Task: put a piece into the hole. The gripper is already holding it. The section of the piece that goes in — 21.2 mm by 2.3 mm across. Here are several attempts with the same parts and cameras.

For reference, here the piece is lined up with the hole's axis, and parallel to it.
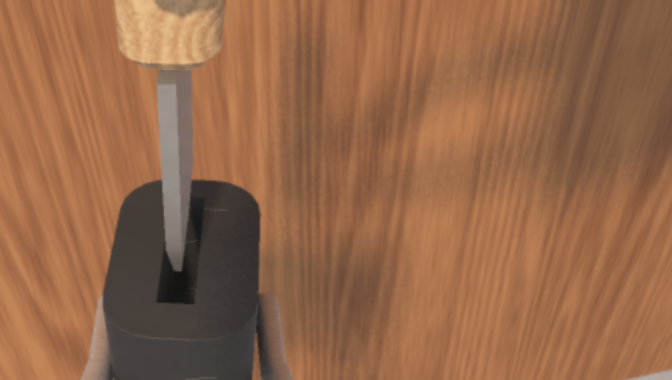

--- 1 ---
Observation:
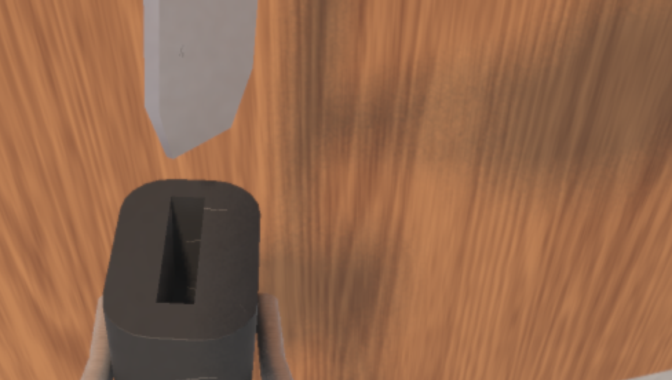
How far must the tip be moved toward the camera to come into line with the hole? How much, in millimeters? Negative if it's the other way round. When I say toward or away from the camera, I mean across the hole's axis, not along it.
0.4
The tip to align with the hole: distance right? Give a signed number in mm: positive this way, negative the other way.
-3.1
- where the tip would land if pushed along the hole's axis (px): (201,244)
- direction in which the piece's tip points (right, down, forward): [-0.03, 0.78, 0.63]
